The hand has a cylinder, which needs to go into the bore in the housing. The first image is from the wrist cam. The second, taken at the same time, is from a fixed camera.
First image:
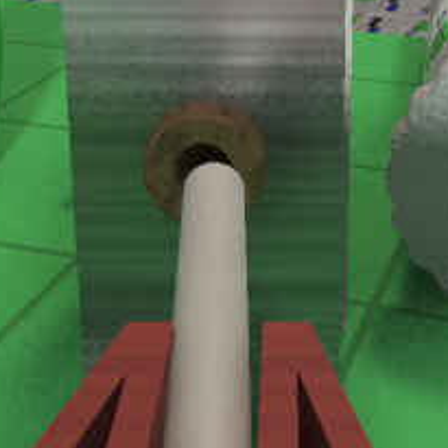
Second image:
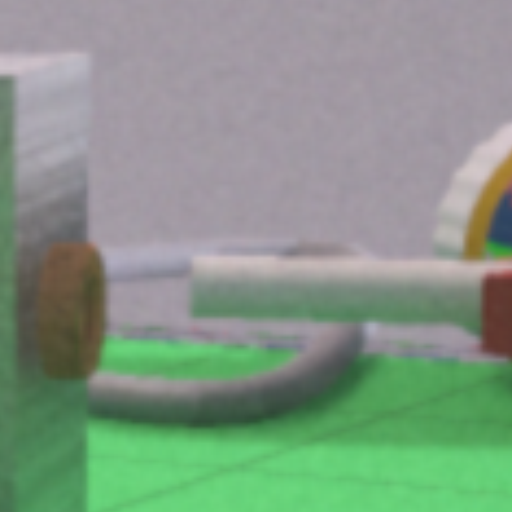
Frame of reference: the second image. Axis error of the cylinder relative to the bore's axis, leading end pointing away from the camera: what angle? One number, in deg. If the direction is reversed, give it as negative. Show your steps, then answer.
If it were straight, the cylinder would be seen about 79° from end-on
It's seen about 83° from end-on
Its back end leans 83 - 79 = 4° away from the camera, so its leading end points toward the camera
Final answer: -4

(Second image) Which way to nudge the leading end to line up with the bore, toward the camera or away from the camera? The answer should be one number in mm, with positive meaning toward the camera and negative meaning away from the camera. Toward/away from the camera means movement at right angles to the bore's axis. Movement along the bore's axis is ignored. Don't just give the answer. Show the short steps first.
The second image: leading end at x=193, y=286, bore at x=93, y=312
The first image: leading end at x=213, y=190, bore at x=203, y=173
Let g be the gap along the axis, d the offset away from the second image's camera, and s the offset downward in the second image
s ≈ -2.4 mm
In the second image it looks 8.5 mm out along the axis: 0.98 g + 0.21 d = 8.5
In the first image it looks 1.3 mm across the axis (right is positive): 1.0 d + 0.08 s = 1.3
Solving: g = 8.4 mm, d = 1.5 mm
Final answer: +1.5

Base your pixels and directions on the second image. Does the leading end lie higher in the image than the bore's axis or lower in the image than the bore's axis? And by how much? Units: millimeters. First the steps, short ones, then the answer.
Leading end at x=193, y=286, bore at x=93, y=312
Gap along the axis ≈ 8.3 mm
Pushed straight in, it lands at x=98, y=285
Its miss has a component of 27.0 px up in the image
Scale that way ≈ 11.4 px/mm
Offset = 27.0 / 11.4 = 2.4 mm
Final answer: 2.4 mm higher
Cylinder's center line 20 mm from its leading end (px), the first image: x=210, y=315
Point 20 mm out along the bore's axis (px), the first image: x=180, y=277
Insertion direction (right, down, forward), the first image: [0.02, -0.29, 0.96]
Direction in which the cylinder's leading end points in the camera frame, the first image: [-0.05, -0.32, 0.95]
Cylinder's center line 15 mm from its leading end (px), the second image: x=372, y=291
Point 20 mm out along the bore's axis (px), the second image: x=327, y=315
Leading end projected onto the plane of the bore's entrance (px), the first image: x=221, y=153

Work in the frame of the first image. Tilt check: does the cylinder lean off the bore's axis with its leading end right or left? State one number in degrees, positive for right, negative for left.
-4

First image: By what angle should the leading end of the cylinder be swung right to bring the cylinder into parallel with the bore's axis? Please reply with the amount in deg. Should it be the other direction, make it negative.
+4
